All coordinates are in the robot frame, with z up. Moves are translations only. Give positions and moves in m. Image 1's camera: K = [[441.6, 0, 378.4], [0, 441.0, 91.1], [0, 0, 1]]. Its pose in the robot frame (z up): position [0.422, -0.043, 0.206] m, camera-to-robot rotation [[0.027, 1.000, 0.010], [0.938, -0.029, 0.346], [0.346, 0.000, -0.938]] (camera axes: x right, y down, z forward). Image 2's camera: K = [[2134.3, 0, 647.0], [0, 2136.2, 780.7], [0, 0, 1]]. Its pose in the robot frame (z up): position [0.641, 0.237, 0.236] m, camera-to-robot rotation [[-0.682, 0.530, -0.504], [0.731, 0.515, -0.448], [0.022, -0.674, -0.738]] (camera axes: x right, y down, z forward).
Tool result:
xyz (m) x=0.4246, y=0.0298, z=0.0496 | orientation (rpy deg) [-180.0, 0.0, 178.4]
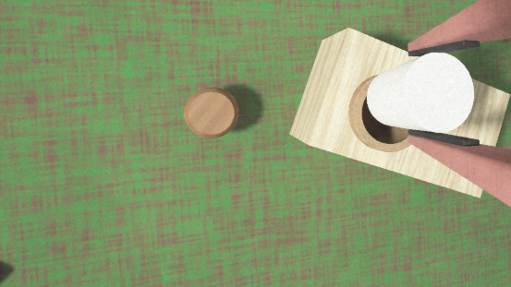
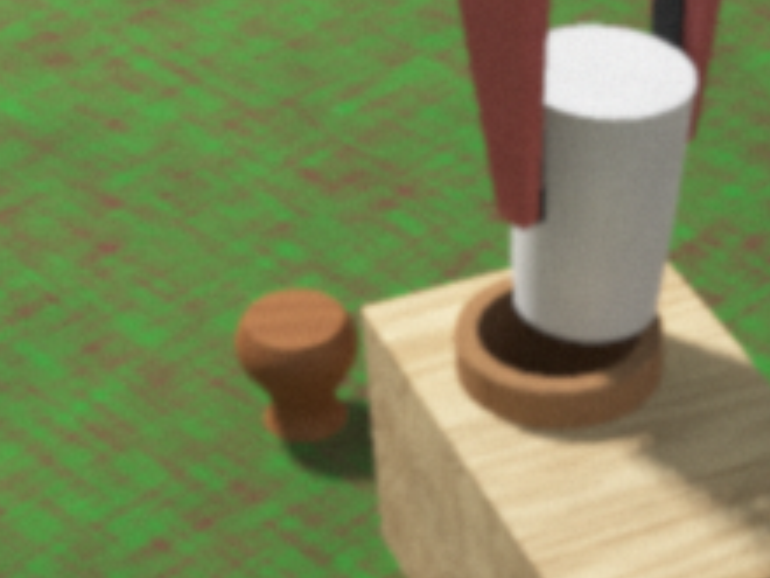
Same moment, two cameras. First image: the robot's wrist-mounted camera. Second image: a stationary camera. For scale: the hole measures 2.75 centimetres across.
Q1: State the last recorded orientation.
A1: [-180.0, 0.0, 178.4]
